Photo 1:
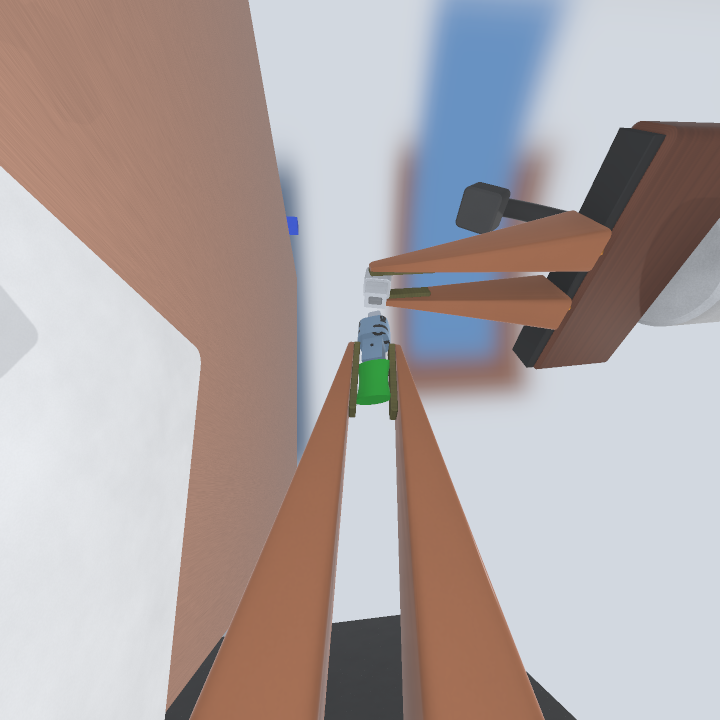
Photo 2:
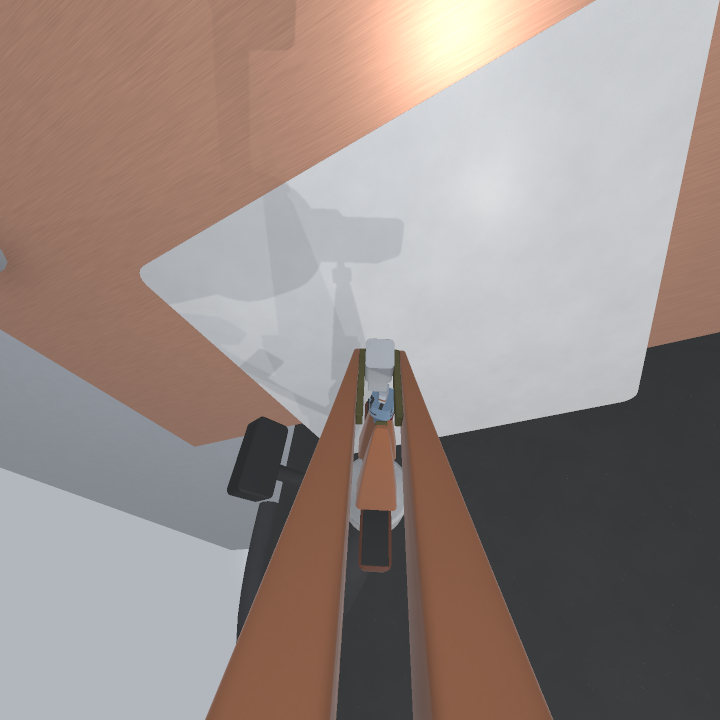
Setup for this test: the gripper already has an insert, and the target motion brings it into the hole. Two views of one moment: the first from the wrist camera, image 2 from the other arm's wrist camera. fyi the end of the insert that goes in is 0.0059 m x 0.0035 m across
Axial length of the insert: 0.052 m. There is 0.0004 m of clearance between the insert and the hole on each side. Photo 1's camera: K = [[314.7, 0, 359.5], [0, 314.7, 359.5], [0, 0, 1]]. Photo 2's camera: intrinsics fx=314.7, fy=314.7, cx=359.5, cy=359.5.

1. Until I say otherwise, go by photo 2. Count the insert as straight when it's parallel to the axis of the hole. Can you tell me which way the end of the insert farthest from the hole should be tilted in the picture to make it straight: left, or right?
Left

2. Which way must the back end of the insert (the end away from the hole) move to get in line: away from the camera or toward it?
Away from the camera

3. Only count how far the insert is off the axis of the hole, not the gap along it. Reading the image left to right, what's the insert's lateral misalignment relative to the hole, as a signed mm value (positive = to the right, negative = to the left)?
+4 mm

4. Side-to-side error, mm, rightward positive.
4 mm

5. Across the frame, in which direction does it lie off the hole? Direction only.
right
